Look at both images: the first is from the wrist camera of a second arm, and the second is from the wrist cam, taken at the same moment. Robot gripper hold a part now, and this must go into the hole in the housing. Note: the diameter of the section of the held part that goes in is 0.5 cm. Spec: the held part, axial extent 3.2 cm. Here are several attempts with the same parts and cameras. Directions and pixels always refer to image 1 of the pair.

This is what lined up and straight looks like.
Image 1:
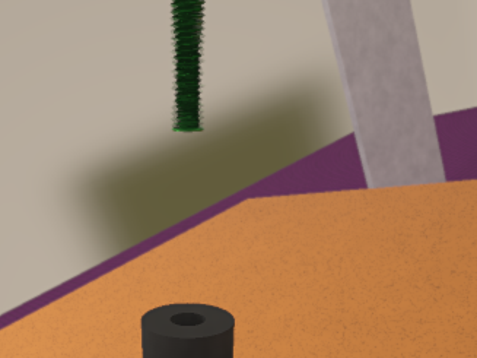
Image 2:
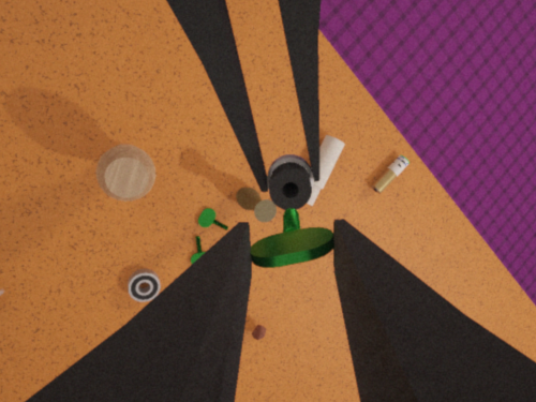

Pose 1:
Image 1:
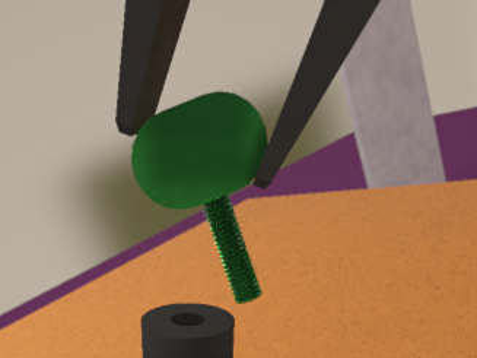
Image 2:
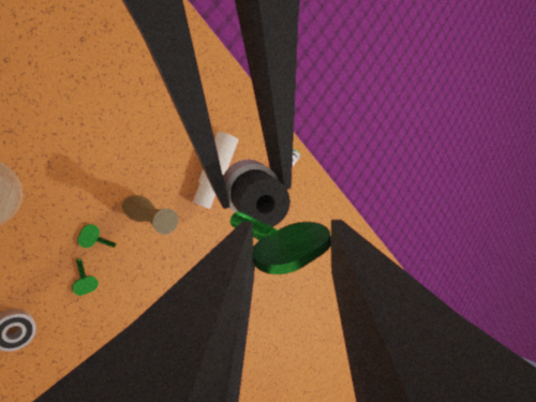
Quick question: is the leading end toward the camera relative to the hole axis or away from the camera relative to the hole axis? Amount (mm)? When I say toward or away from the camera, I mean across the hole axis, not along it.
1 mm away
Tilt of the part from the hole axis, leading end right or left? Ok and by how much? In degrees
21 degrees right
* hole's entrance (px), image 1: (187, 319)

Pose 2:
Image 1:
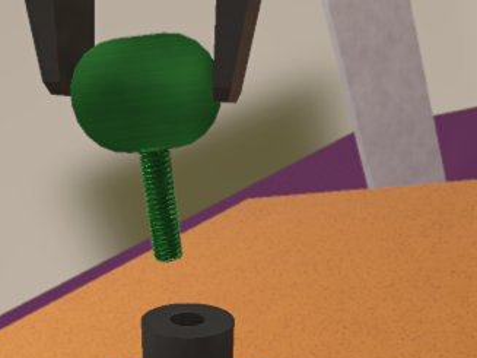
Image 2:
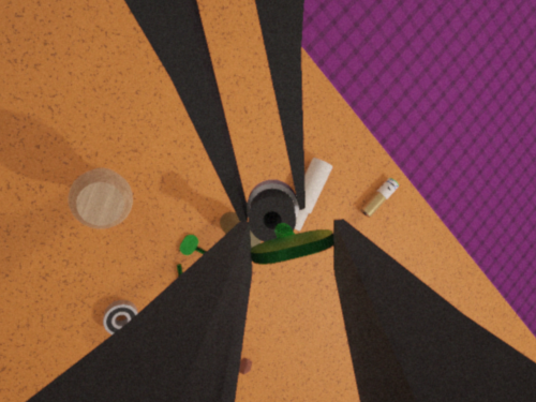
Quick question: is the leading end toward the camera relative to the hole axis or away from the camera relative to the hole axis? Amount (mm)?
1 mm away
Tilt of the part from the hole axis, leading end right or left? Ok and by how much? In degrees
6 degrees right
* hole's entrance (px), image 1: (187, 319)
